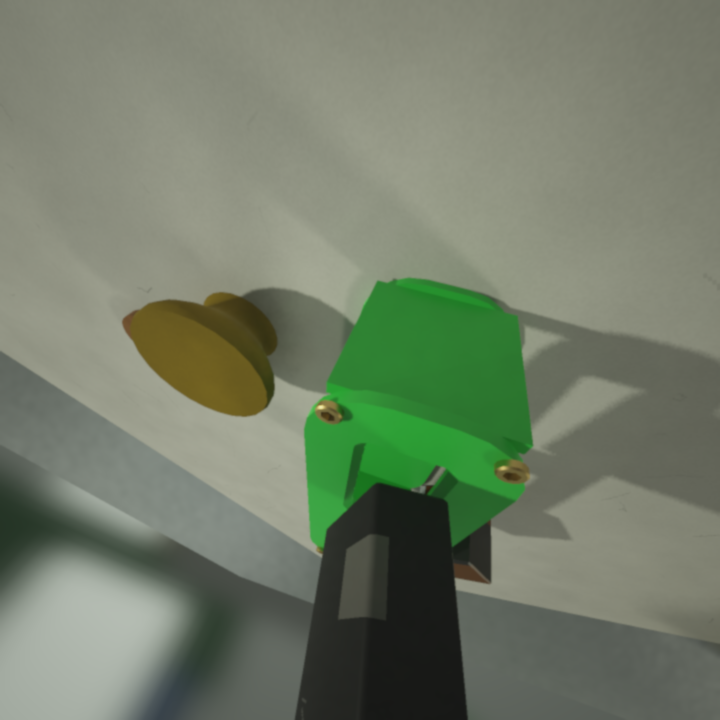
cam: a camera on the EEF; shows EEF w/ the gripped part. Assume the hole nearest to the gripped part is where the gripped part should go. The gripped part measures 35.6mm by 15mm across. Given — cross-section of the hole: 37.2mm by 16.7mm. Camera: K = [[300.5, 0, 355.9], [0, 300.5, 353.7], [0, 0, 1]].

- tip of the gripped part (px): (377, 515)
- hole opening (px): (389, 495)
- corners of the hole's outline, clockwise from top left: (364, 446), (450, 475), (406, 529), (349, 508)
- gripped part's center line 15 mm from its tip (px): (372, 601)
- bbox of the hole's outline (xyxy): [349, 446, 450, 529]
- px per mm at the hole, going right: 4.4
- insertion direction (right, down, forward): [0.30, -0.67, 0.68]
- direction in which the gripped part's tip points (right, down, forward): [0.12, -0.70, 0.70]
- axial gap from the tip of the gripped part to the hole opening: 5.0 mm
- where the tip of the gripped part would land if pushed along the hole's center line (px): (383, 494)
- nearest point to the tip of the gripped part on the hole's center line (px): (384, 517)
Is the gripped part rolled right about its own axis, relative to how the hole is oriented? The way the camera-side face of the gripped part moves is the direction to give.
yes
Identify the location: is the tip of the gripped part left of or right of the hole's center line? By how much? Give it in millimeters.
1.5 mm left
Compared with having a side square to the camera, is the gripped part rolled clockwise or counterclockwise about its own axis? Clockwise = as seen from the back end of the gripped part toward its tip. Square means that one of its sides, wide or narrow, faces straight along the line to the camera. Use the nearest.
clockwise
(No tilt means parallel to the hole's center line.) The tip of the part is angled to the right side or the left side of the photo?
It is angled to the left side.
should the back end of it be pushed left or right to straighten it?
left
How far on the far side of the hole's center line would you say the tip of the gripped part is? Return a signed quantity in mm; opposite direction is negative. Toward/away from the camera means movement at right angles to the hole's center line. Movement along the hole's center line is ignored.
+0.4
